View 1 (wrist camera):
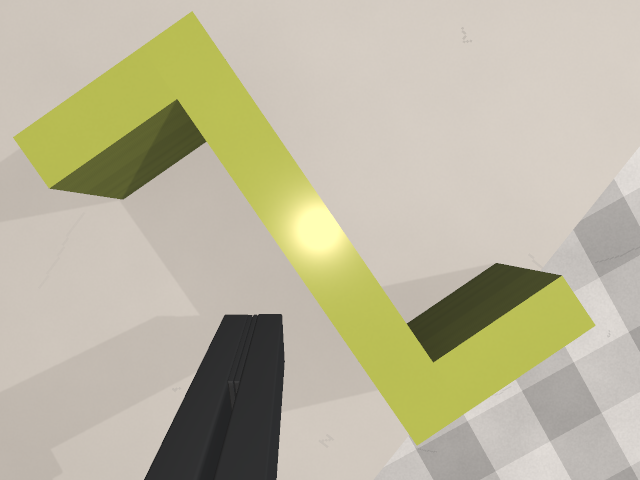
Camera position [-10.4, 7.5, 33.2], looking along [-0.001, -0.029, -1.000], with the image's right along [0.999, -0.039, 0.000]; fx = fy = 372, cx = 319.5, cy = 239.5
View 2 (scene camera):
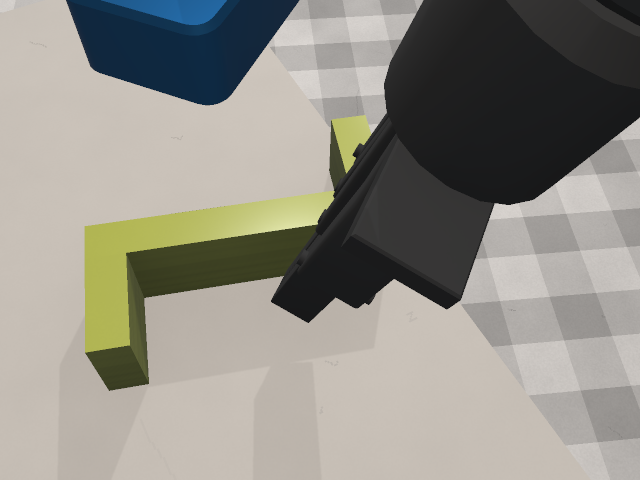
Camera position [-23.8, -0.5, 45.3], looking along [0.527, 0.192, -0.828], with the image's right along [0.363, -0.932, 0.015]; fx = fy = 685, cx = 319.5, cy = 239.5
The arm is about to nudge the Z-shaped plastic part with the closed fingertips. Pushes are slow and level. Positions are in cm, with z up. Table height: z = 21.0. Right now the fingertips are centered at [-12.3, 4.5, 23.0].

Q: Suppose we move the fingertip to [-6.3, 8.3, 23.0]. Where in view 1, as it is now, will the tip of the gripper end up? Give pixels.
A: [469, 193]

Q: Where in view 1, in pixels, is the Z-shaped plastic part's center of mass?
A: [308, 231]

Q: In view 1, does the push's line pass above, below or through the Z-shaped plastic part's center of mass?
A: Below it

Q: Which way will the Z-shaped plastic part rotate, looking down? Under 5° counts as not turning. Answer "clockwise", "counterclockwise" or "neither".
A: counterclockwise
